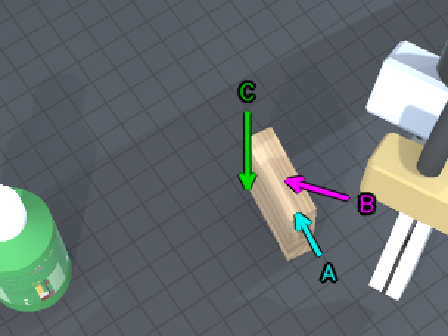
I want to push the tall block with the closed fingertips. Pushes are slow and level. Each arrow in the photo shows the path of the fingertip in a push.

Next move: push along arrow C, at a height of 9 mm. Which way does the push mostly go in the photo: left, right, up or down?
down

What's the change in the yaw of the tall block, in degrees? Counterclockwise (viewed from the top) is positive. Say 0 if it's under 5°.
18
